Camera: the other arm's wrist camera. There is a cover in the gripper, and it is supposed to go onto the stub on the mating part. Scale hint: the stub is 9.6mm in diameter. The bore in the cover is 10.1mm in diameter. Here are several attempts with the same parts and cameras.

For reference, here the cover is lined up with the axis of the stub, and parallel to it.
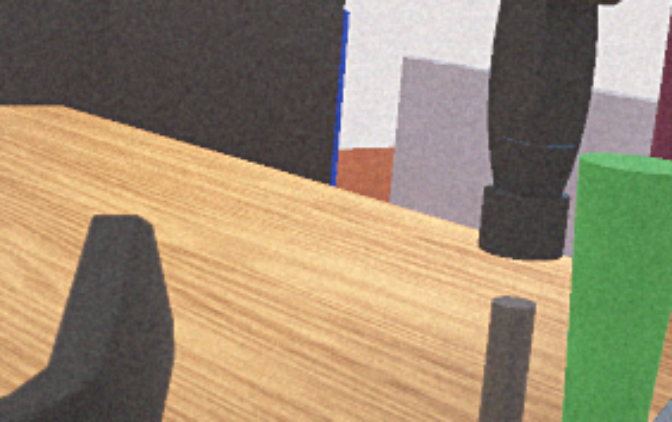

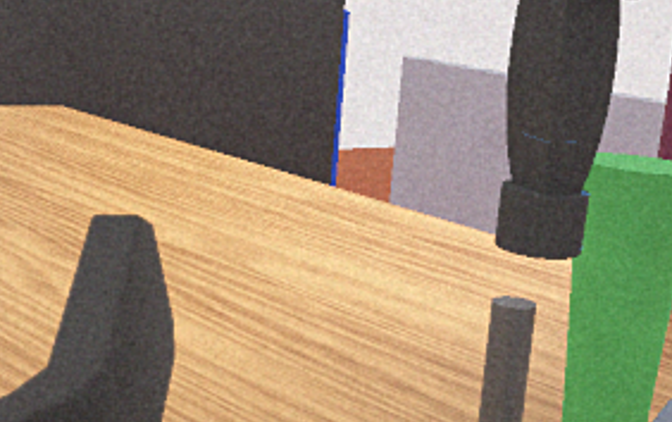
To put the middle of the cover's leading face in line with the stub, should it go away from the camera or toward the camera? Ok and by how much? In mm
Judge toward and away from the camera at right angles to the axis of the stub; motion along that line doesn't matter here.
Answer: away, 3.6 mm
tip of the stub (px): (514, 302)

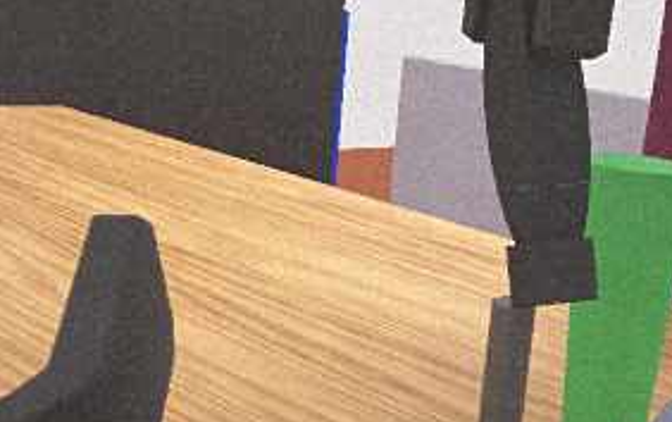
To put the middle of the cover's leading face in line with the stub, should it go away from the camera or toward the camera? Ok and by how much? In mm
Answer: away, 7.9 mm
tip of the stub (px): (514, 302)

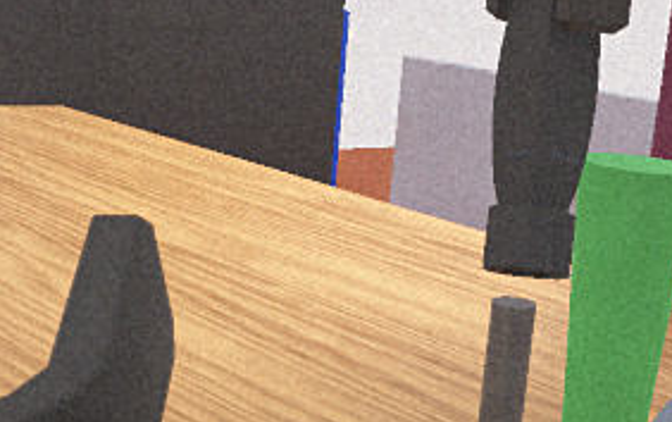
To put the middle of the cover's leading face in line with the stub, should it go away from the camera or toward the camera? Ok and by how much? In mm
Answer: away, 8.2 mm
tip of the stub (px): (514, 302)

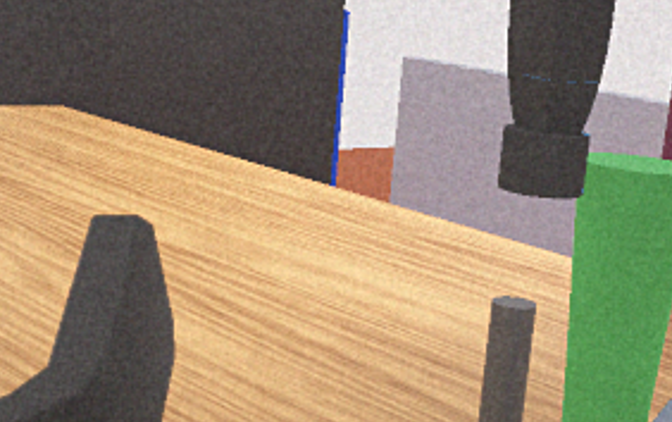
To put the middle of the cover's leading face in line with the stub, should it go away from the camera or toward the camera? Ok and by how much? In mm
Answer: toward, 2.9 mm
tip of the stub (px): (514, 302)

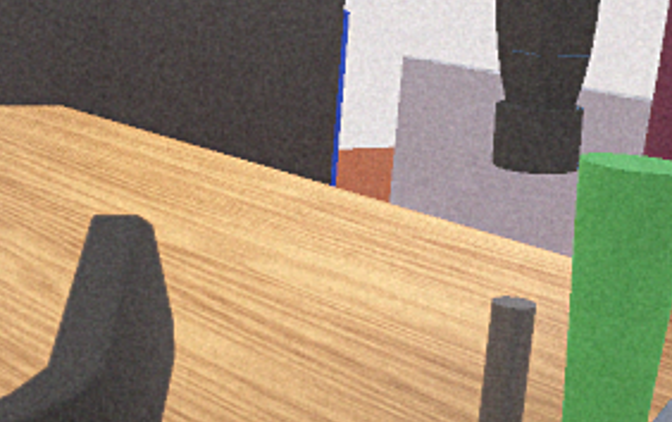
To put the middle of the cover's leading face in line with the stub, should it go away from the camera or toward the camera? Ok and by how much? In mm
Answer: toward, 1.6 mm
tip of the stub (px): (514, 302)
